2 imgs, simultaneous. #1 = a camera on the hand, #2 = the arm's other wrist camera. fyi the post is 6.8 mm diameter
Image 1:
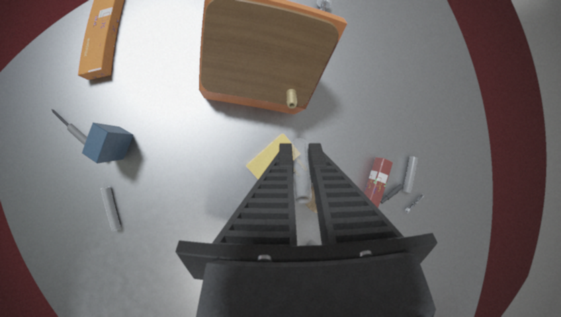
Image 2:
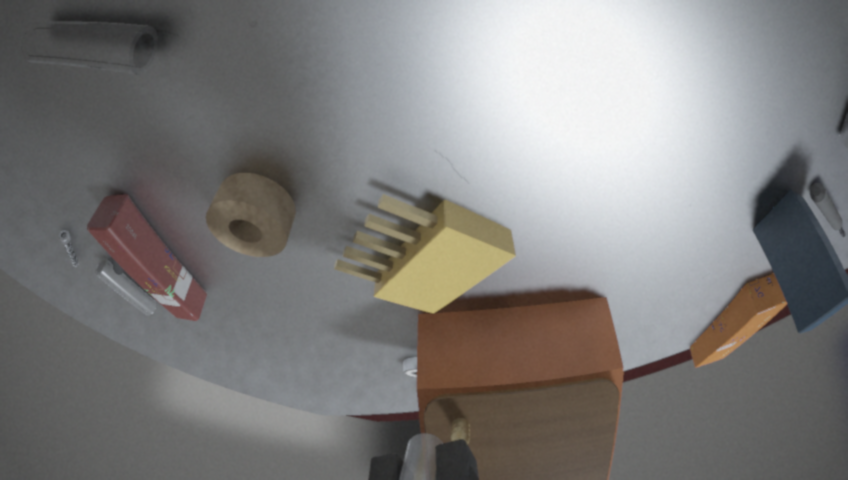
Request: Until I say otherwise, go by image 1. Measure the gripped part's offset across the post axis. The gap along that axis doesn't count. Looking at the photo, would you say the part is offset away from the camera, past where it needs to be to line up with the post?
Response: Yes

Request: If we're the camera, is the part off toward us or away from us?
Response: away from us

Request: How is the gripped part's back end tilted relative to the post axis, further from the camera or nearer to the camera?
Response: Nearer

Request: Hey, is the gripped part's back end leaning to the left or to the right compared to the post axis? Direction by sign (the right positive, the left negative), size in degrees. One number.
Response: 0
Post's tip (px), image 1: x=292, y=105
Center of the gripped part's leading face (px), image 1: x=299, y=143
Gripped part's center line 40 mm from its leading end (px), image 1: x=302, y=199
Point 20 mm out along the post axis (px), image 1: x=293, y=128
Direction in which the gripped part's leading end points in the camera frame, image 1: [0.01, -0.79, 0.61]
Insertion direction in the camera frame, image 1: [0.00, -0.83, 0.57]
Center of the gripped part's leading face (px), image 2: x=426, y=446
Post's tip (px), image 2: x=459, y=443
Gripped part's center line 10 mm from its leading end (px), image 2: x=422, y=469
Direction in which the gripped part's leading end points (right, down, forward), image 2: [0.10, -0.05, 0.99]
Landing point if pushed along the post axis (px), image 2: x=433, y=414
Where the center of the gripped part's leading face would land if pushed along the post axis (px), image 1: x=297, y=120

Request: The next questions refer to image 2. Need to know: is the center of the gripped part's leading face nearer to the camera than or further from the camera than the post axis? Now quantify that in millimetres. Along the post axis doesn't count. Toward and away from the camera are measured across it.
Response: Nearer, 11 mm

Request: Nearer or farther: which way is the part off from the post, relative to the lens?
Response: Nearer
